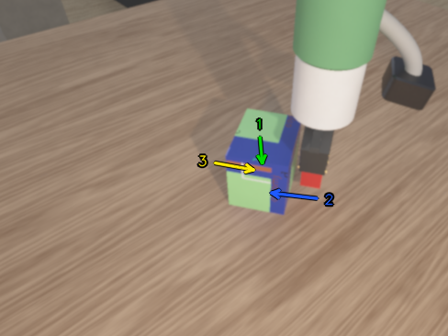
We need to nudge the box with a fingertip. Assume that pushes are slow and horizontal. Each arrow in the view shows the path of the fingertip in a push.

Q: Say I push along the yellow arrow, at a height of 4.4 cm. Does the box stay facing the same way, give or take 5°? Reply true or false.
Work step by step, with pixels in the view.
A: The push goes from (215, 162) to (253, 169).
In the view, it goes mostly right.
The center of mass is at (265, 161).
The push's line passes below the center of mass.
Pushing right, below the center of mass, turns it counterclockwise.
Answer: false
